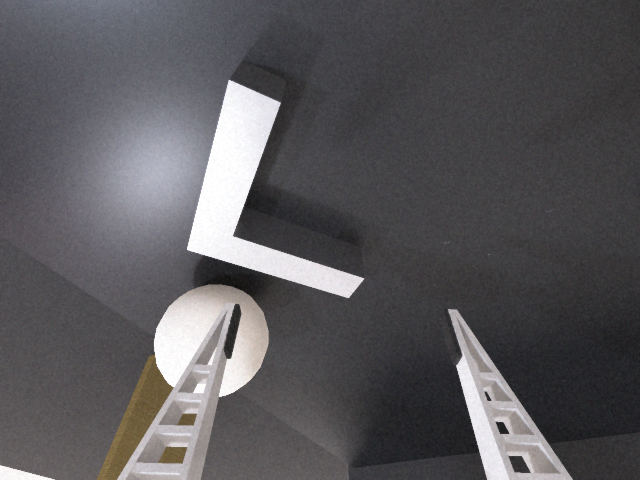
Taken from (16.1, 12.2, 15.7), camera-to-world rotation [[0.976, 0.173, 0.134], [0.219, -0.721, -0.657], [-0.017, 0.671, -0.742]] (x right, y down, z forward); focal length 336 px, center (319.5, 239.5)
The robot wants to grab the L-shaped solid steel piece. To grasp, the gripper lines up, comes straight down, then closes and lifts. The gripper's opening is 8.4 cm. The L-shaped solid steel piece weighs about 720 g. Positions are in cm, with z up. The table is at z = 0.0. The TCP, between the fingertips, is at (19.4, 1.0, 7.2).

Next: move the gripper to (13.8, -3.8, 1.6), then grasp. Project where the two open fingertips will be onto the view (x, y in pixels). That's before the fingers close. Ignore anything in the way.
(162, 265) and (299, 269)

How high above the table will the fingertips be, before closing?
1.6 cm

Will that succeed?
No
